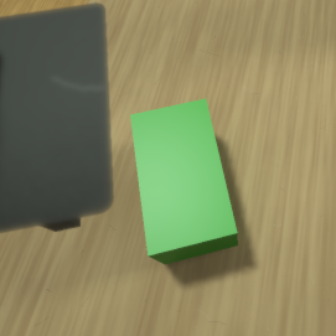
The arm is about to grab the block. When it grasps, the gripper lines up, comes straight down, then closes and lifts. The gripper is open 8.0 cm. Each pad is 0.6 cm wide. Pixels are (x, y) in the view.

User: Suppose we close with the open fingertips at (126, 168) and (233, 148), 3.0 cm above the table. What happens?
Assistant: It's held firmly, and lifts cleanly.
